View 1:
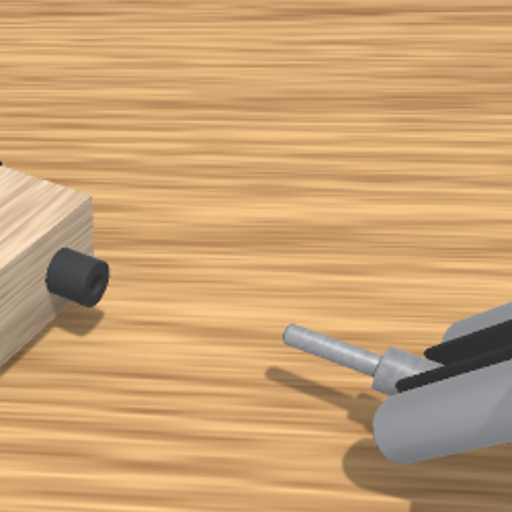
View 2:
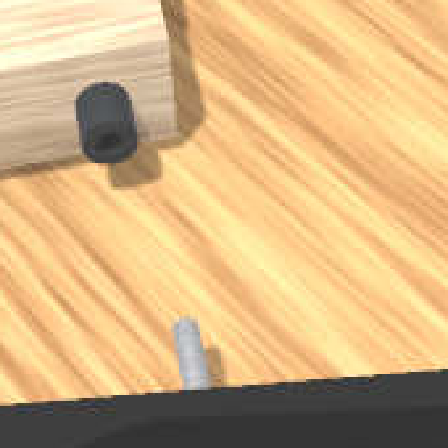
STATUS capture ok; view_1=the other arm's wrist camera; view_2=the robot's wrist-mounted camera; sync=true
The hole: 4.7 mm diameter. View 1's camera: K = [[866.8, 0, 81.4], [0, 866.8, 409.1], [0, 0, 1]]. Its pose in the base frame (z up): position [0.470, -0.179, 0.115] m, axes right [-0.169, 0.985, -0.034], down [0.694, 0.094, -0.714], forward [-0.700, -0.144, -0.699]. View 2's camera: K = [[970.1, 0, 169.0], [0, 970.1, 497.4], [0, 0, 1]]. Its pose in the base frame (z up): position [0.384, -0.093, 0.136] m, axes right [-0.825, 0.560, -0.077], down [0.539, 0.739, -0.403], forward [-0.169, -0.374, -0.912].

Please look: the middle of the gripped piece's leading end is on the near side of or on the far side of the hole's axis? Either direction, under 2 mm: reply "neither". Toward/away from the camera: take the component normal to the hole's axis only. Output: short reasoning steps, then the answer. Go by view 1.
View 1: tip at [285, 332], hole at [96, 284]
View 2: tip at [184, 323], hole at [110, 143]
Let g be the gap along the axis, d the offset away from view 1's camera, and s the offset downward in view 1
s ≈ -3.8 mm
In view 1 it looks 35.3 mm out along the axis: 0.89 g + 0.46 d + 0.01 s = 35.3
In view 2 it looks 6.0 mm across the axis (right is positive): 0.75 d - 0.66 s = 6.0
Solving: g = 37.3 mm, d = 4.7 mm
Answer: Far side

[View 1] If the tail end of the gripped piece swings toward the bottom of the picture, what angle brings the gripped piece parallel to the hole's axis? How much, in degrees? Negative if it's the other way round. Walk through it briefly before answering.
Tip at [285, 332]
20 mm back along its center line: [393, 372]
If it were straight, that would be at [393, 372]
The difference has a component of 0.2 px toward the bottom of the picture
At about 5.9 px/mm, that's 0.2 / 5.9 = 0.0 mm
Its tail end leans asin(0.0 / 20) = 0° that way
Answer: 0

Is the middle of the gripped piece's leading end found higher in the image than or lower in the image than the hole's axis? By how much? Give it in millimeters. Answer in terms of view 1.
Higher, 3.8 mm
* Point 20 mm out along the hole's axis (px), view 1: [185, 318]
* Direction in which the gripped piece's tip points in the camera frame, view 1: [-0.82, -0.38, 0.43]
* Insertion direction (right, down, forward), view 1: [-0.82, -0.38, 0.42]
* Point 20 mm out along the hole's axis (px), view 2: [127, 238]
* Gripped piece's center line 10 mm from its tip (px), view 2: [195, 379]
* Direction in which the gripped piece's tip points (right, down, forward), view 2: [-0.16, -0.90, 0.41]
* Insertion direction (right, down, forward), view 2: [-0.16, -0.90, 0.41]
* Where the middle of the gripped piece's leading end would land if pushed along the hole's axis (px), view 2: [145, 137]
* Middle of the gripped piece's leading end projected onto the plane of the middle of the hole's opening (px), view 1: [112, 269]
